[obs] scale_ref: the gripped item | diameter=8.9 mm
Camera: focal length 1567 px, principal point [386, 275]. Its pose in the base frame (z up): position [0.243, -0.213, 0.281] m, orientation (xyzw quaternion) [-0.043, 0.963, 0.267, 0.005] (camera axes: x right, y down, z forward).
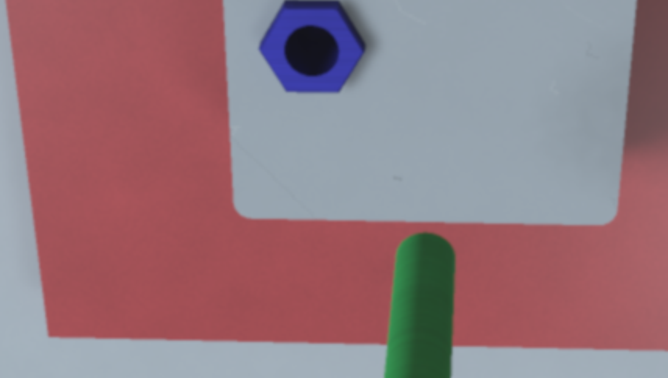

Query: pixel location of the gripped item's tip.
[425, 257]
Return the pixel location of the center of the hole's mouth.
[311, 51]
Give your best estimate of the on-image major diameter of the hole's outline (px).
55 px
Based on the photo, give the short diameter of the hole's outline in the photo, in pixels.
51 px
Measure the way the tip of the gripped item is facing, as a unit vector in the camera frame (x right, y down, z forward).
[0.06, -0.54, 0.84]
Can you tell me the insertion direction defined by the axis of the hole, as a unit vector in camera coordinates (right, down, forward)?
[0.03, -0.51, 0.86]
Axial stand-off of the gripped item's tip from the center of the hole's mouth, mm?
38.7 mm
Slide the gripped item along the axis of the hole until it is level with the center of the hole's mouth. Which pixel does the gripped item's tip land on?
[428, 142]
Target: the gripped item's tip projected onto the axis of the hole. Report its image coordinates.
[291, 156]
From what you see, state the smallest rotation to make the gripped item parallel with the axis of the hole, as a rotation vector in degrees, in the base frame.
[2, -1, 0]
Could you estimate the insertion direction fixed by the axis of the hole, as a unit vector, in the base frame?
[0.00, 0.00, -1.00]
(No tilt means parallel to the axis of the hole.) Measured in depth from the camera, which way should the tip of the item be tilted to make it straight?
Away from the camera
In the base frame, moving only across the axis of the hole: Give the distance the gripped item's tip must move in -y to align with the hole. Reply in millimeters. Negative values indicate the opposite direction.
14.8
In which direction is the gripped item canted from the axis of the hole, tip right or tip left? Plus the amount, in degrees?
Right, 1°
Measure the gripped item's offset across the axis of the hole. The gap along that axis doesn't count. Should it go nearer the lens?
Yes
